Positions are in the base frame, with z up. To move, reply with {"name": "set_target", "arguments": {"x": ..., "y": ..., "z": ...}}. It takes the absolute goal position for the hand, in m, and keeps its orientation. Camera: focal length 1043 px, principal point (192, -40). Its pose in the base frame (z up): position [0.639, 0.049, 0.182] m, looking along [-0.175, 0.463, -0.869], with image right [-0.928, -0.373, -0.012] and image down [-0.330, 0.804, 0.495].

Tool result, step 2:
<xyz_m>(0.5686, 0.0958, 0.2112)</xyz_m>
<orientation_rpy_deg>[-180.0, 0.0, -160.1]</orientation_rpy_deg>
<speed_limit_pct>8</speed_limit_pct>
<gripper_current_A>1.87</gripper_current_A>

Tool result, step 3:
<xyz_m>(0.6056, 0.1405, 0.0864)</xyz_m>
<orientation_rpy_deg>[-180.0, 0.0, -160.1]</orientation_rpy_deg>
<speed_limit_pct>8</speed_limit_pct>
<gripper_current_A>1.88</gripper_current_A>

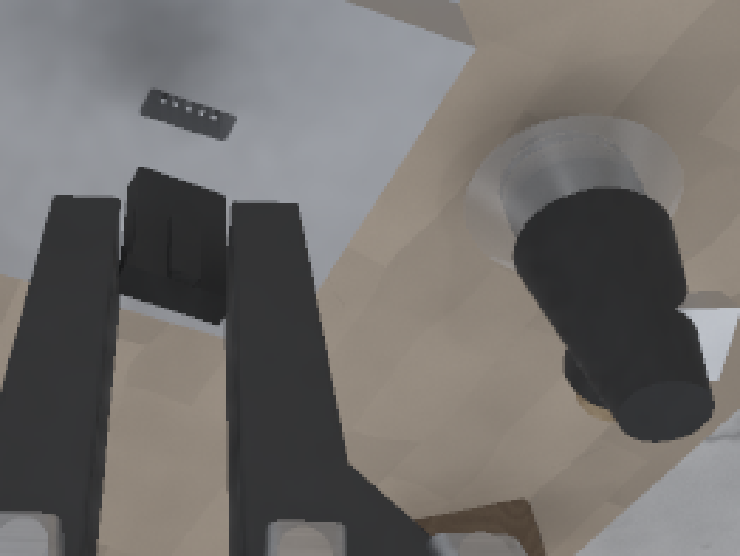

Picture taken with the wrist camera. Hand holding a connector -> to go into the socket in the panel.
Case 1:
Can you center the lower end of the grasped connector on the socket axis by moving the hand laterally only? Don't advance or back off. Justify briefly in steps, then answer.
Now at (0.6056, 0.1405, 0.0864)
Move by (0.0002, -0.0043, 0.0000)
x: 0.6056 + 0.0002 = 0.6058
y: 0.1405 - 0.0043 = 0.1362
z: 0.0864 + 0.0000 = 0.0864
Final answer: {"name": "set_target", "arguments": {"x": 0.6058, "y": 0.1362, "z": 0.0864}}
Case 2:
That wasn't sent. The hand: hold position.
{"name": "set_target", "arguments": {"x": 0.6056, "y": 0.1405, "z": 0.0864}}
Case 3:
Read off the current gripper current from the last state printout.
1.88 A
